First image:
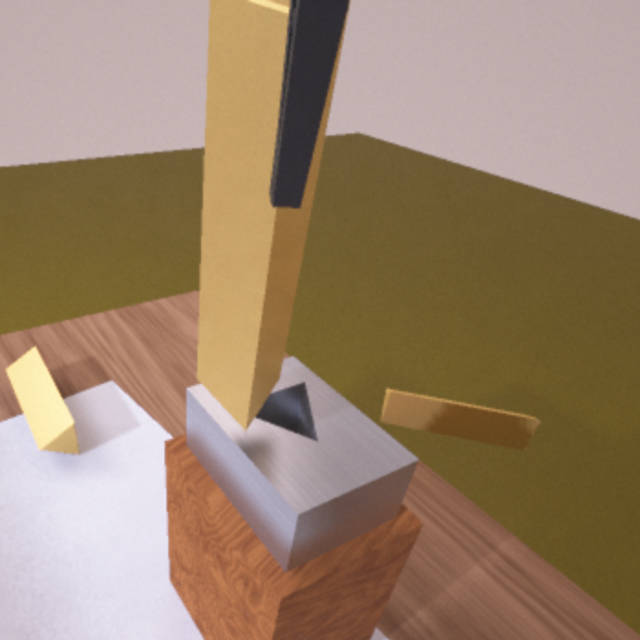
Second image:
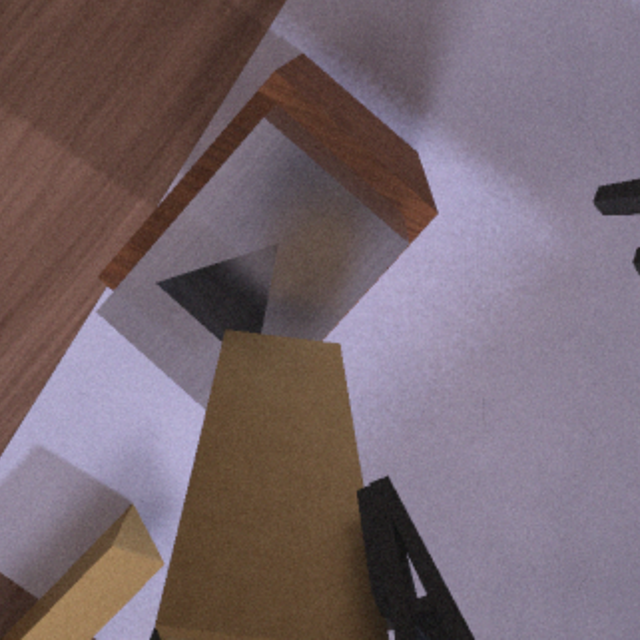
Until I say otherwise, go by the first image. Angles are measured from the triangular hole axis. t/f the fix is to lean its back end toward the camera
false
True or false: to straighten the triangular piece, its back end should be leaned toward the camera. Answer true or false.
false
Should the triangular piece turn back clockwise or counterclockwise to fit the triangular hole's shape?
counterclockwise
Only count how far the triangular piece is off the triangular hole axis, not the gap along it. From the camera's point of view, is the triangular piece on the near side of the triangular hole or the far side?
The near side.
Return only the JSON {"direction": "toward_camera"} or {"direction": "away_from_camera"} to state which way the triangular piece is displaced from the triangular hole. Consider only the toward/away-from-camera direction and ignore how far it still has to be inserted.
{"direction": "toward_camera"}
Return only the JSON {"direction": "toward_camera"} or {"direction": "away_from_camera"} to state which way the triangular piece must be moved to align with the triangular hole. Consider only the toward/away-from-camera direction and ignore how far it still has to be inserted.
{"direction": "away_from_camera"}
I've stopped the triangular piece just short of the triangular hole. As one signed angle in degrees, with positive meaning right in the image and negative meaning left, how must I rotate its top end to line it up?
-2°
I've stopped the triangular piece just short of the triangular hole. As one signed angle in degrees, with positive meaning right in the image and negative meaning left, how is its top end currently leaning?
2°
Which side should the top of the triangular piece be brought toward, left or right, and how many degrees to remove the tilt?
Left, 2°
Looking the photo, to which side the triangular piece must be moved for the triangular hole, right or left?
Right
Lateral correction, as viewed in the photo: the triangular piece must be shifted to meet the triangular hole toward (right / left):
Right
